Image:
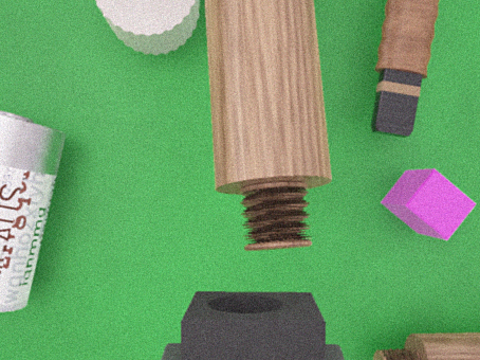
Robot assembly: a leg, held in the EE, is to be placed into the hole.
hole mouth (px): (245, 303)
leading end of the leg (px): (278, 248)
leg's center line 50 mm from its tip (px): (261, 31)
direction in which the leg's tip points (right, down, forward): [0.08, 1.00, -0.04]
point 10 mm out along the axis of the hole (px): (246, 260)

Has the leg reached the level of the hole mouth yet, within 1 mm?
no
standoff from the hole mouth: 12.6 mm
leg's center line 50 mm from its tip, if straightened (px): (281, 16)
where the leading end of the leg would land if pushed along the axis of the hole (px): (277, 303)
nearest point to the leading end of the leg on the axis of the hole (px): (246, 248)

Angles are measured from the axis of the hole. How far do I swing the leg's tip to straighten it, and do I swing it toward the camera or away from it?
9°, away from the camera

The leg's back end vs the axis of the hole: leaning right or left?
left

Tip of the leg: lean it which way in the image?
Left
